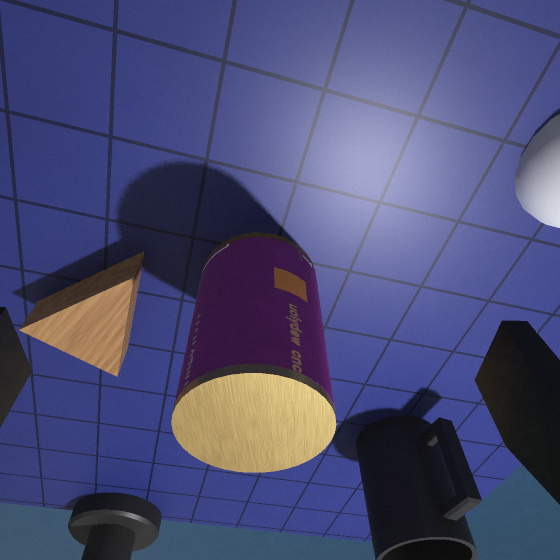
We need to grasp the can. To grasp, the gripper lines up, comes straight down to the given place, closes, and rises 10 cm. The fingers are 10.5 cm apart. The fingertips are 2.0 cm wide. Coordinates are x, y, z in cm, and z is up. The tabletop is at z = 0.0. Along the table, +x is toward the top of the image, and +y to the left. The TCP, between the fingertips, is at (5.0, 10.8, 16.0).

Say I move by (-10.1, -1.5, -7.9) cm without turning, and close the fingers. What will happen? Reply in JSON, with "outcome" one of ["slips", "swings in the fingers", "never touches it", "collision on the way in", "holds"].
{"outcome": "collision on the way in"}

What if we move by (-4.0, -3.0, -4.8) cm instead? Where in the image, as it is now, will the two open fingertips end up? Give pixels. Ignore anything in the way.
(201, 327) and (486, 334)

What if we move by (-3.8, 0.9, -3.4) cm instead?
(77, 350) and (391, 357)

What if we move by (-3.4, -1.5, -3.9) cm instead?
(153, 331) and (459, 339)

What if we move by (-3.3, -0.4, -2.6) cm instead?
(109, 356) and (441, 363)

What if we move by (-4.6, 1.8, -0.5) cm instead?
(19, 443) and (378, 448)

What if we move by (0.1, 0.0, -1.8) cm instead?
(51, 287) and (461, 298)

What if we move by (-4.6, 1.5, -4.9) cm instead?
(81, 337) and (363, 343)
